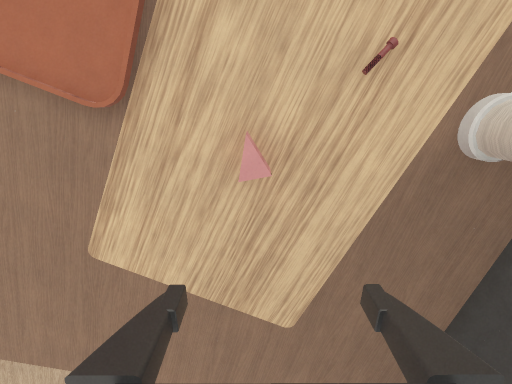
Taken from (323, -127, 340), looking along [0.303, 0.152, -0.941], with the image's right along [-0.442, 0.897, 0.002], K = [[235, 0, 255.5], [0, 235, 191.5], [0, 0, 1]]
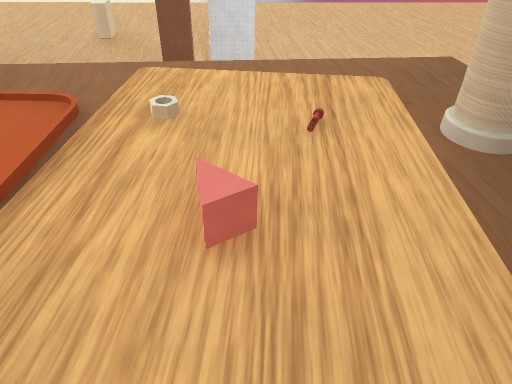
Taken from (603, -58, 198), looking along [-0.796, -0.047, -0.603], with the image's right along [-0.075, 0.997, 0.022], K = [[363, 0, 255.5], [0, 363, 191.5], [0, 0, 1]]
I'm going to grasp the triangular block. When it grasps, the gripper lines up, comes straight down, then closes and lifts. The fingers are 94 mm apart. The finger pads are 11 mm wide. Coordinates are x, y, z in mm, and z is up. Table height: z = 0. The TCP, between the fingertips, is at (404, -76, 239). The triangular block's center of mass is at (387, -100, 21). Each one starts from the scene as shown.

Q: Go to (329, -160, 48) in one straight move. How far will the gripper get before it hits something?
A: All the way

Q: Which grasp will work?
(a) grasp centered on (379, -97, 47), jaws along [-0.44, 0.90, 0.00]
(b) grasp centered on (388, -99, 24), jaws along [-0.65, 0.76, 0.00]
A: (b)

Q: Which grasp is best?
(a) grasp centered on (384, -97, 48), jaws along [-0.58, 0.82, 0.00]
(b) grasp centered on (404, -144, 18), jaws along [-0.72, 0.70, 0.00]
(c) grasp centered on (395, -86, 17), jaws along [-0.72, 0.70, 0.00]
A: (c)
